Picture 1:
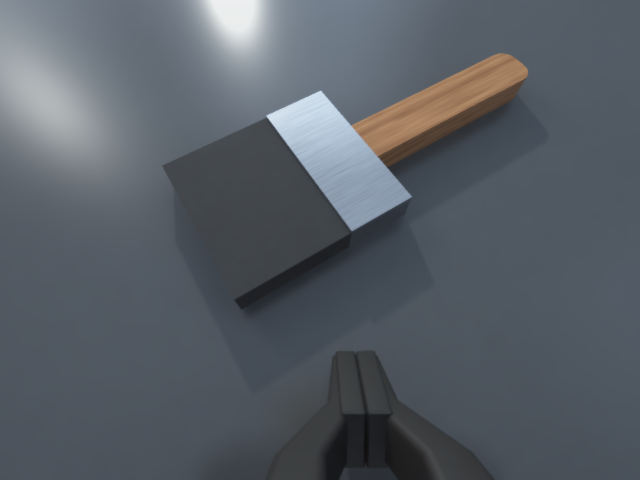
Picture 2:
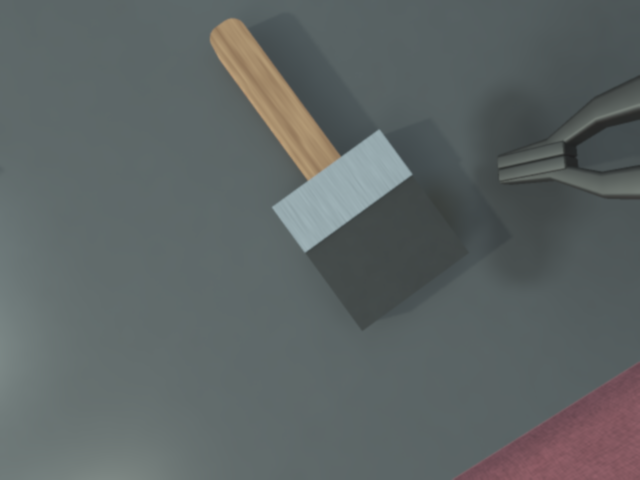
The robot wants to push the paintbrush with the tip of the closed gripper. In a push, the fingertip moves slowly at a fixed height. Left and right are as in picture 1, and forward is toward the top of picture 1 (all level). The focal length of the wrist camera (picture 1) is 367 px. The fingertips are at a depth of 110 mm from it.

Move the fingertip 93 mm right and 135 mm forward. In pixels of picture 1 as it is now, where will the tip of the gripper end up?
[545, 60]

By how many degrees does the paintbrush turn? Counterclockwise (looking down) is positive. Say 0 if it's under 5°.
0

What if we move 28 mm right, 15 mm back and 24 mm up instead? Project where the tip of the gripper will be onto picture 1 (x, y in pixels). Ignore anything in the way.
[493, 435]

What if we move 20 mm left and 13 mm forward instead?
[288, 330]

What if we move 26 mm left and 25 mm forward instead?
[271, 294]
